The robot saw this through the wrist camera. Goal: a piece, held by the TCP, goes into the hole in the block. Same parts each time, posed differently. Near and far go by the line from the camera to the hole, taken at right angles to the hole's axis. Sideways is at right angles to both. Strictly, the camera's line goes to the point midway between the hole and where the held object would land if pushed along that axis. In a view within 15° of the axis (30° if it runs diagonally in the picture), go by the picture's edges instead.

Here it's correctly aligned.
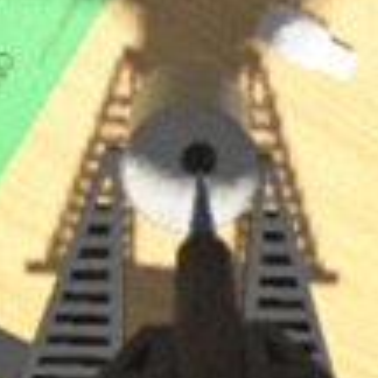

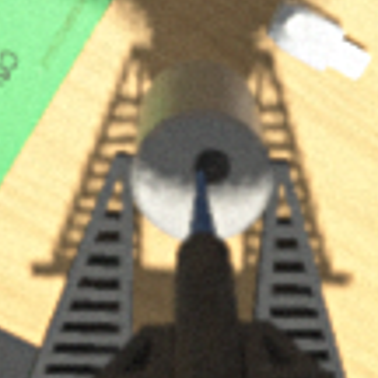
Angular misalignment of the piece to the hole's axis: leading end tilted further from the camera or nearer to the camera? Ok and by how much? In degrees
further, 0.9 degrees
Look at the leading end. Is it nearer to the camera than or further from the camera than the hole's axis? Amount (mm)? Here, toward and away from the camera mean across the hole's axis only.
further, 0.5 mm
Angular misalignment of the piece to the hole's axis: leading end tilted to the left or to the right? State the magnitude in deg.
0.0 degrees
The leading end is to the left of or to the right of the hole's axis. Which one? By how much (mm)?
left, 3.1 mm
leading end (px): (199, 173)
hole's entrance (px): (212, 167)
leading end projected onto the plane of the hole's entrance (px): (199, 169)

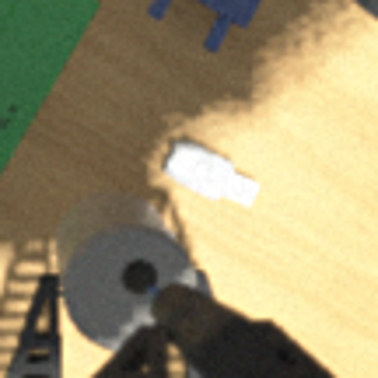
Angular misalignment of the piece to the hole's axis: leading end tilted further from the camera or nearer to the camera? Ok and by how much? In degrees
further, 11.1 degrees
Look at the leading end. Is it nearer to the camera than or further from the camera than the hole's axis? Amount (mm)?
further, 2.5 mm
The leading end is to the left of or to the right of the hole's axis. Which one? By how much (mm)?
right, 1.4 mm
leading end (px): (151, 289)
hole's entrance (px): (139, 277)
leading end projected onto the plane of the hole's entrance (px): (148, 283)

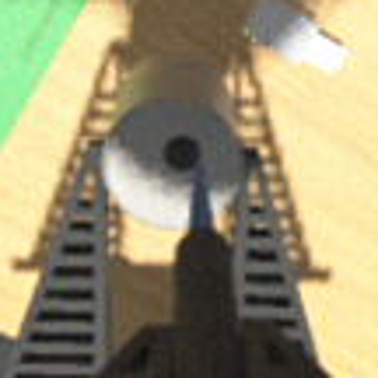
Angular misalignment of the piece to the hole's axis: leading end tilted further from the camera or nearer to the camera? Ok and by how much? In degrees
nearer, 2.1 degrees
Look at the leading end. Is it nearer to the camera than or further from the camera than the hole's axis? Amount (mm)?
nearer, 0.1 mm
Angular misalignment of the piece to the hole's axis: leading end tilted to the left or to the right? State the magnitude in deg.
left, 0.2 degrees
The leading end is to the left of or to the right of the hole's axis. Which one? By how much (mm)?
right, 4.0 mm
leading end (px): (198, 162)
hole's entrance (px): (182, 153)
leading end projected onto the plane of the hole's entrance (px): (198, 153)

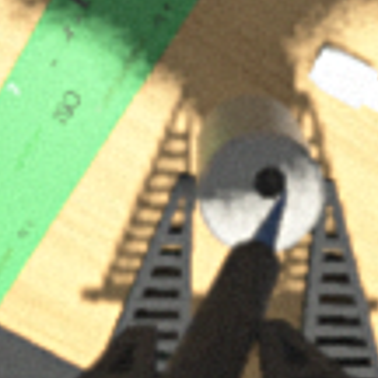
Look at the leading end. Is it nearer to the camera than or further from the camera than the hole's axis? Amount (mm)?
nearer, 5.1 mm
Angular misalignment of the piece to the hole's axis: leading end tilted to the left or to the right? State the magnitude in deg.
right, 13.3 degrees
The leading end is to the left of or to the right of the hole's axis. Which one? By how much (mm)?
right, 3.4 mm
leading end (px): (286, 191)
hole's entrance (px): (270, 183)
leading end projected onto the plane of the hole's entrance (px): (276, 162)

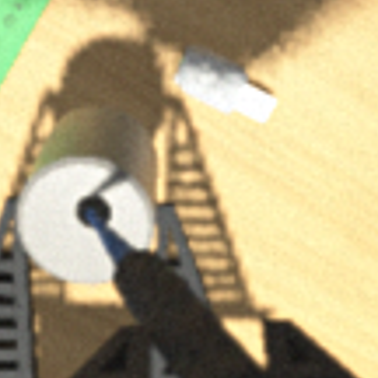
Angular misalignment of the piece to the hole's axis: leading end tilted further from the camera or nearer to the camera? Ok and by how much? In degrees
further, 10.8 degrees
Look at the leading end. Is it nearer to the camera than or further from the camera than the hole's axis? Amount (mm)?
nearer, 3.3 mm
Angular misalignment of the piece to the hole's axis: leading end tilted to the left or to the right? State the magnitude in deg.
left, 15.9 degrees
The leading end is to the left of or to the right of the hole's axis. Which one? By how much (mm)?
left, 1.3 mm
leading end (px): (88, 211)
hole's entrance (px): (93, 212)
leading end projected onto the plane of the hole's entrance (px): (91, 199)

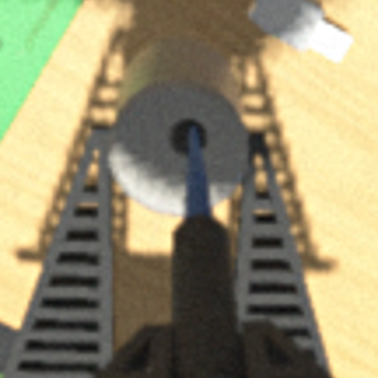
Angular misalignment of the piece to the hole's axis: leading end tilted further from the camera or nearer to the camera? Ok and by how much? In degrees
nearer, 8.7 degrees
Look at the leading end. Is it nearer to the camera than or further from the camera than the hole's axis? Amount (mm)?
nearer, 4.8 mm
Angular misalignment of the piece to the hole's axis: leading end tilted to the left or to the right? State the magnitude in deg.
left, 1.0 degrees
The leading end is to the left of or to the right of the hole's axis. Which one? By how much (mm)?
right, 1.3 mm
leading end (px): (193, 129)
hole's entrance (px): (188, 138)
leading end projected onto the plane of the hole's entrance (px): (193, 118)
